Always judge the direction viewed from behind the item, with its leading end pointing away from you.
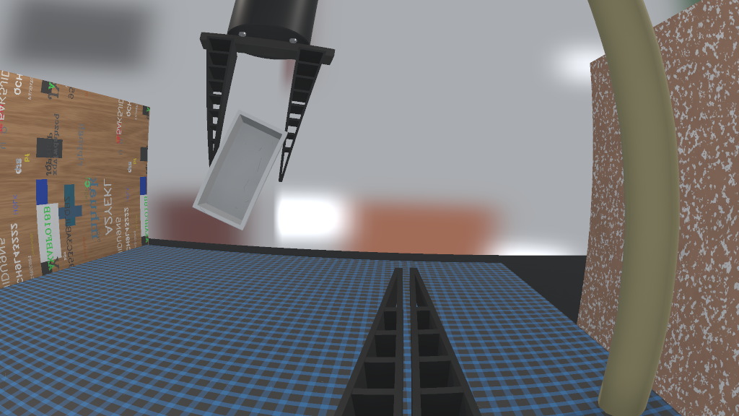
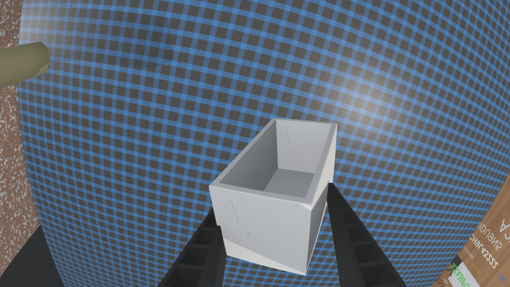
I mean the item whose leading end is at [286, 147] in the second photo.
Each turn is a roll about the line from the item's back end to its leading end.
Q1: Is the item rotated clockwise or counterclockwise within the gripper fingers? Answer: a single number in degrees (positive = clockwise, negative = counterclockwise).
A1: -19
